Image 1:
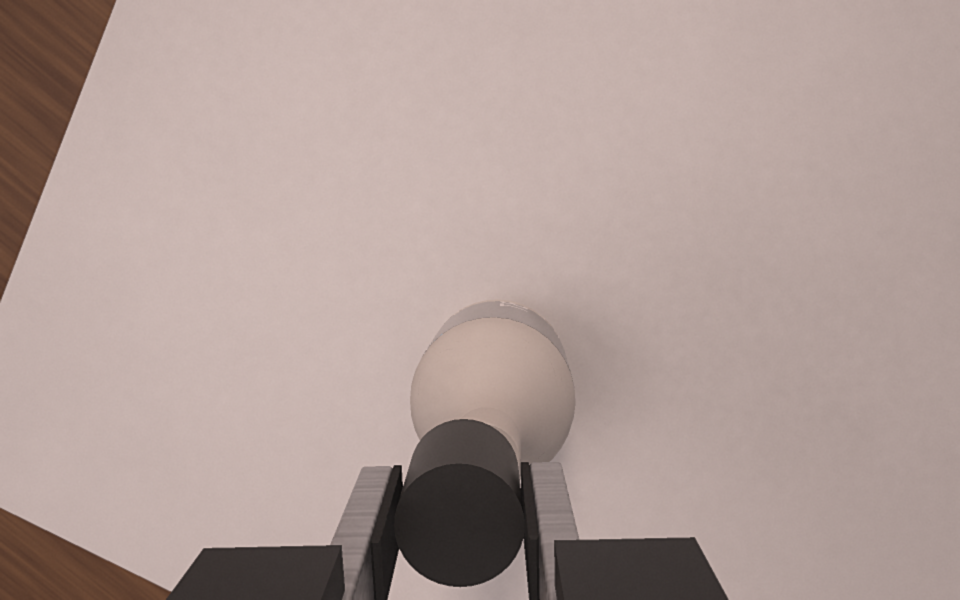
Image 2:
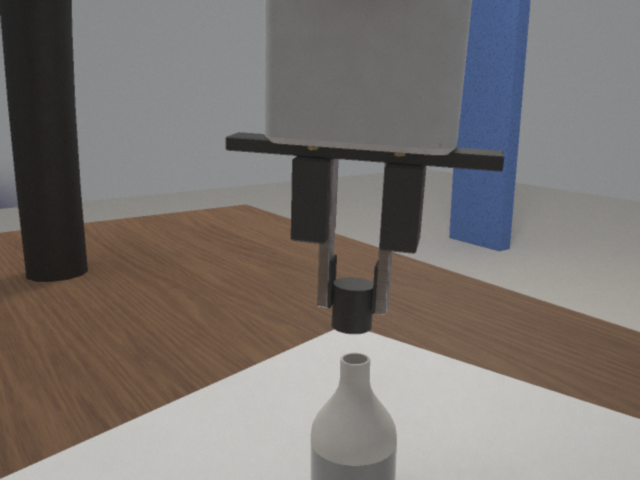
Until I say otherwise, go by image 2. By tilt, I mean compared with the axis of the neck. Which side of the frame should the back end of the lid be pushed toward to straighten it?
Left
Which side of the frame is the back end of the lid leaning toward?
Right
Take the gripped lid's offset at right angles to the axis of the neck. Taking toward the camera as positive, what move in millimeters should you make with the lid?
3.4 mm
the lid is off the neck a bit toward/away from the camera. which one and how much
away, 3.4 mm
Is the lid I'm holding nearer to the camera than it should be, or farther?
It's farther than it should be.
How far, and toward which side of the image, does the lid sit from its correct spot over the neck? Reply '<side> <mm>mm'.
left 1.9mm
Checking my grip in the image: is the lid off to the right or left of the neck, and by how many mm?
Left, 1.9 mm
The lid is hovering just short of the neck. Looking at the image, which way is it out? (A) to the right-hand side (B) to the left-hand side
B
